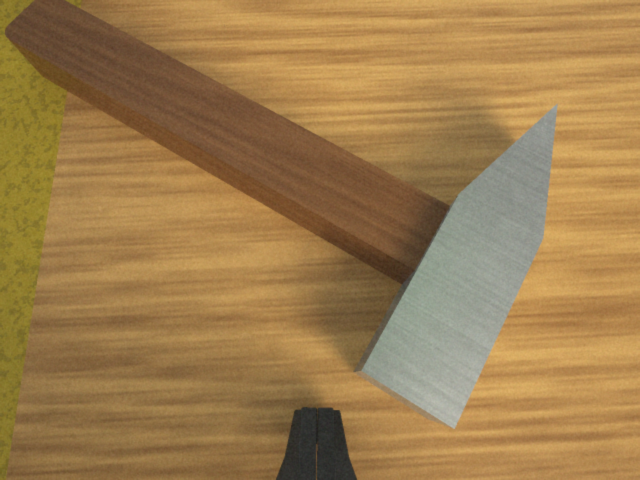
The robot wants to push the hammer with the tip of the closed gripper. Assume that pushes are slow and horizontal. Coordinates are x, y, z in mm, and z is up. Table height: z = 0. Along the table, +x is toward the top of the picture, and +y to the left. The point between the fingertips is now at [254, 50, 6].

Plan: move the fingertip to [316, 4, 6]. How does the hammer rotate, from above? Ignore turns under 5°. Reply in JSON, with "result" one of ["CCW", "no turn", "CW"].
{"result": "no turn"}

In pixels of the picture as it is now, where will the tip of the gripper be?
[432, 255]

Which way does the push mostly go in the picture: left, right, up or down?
up

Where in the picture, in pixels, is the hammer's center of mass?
[434, 259]
